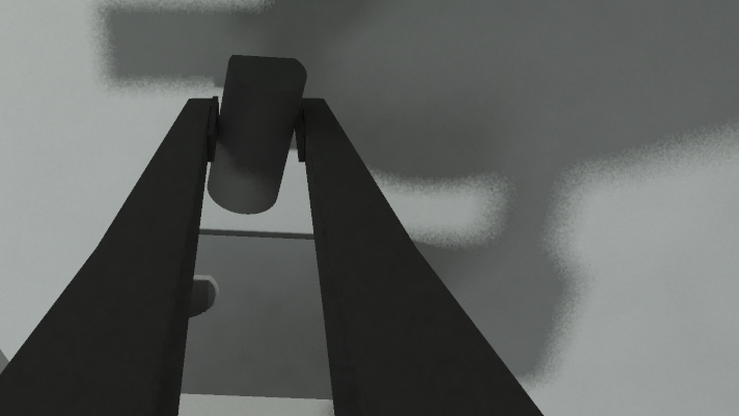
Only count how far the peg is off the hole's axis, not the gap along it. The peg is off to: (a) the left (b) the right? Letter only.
b
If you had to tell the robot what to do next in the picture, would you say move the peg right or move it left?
I'd say move it left.
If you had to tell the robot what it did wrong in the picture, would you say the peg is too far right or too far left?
I'd say it's too far right.
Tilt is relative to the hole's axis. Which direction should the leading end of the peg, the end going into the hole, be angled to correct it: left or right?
right
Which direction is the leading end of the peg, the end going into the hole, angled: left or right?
left
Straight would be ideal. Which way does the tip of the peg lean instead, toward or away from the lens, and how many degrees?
Away from the lens, 9.7°
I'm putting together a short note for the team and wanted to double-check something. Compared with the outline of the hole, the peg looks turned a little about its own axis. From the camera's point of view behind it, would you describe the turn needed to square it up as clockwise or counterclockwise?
Clockwise
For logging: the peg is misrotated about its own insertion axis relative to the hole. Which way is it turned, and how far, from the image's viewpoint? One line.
counterclockwise 10.2 degrees
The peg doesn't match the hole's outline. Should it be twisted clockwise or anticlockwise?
clockwise
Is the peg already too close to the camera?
No
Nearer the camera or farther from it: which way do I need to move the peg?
Nearer the camera.
